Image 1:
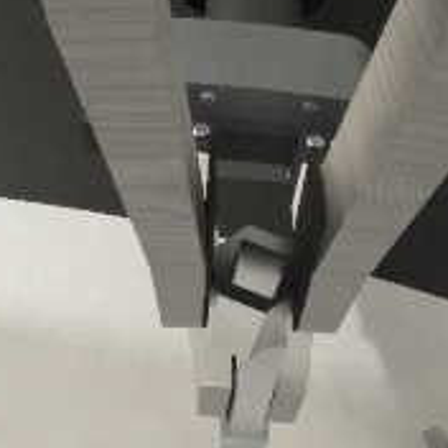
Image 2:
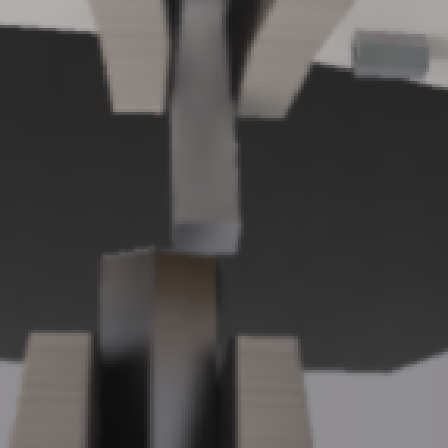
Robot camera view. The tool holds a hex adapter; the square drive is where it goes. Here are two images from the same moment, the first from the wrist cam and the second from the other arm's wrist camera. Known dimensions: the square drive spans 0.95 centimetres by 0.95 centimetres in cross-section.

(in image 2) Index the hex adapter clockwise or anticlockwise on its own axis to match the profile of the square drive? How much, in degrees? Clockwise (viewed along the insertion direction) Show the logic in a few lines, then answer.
Across its leading end, its midline runs from [105, 257] to [217, 269]
Matched to the square drive, that would run from [102, 262] to [222, 264]
So it's rolled about 21° clockwise
Answer: anticlockwise, 21 degrees
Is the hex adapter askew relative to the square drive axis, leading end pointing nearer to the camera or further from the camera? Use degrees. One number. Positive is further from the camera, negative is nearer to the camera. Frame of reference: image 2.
-14
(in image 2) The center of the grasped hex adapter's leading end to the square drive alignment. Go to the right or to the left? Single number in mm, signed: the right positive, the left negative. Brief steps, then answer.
Leading end at [162, 263], square drive at [206, 238]
Gap along the axis ≈ 3.9 mm
Pushed straight on, it lands at [162, 240]
Its miss has a component of 44.2 px to the left
Scale that way ≈ 6.68 px/mm
Offset = 44.2 / 6.68 = 6.6 mm
Answer: 6.6
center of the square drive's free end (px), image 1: [266, 330]
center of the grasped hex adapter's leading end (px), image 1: [240, 322]
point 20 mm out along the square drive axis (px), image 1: [279, 278]
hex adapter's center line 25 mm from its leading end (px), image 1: [253, 278]
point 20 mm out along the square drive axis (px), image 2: [210, 362]
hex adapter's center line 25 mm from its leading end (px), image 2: [161, 431]
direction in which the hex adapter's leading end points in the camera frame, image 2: [0.02, -1.00, 0.09]
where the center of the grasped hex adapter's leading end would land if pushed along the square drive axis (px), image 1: [239, 331]
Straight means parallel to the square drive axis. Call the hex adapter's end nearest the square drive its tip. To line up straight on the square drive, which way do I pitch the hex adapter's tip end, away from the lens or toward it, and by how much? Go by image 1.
Toward the lens, 13°
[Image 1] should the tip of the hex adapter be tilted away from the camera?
no
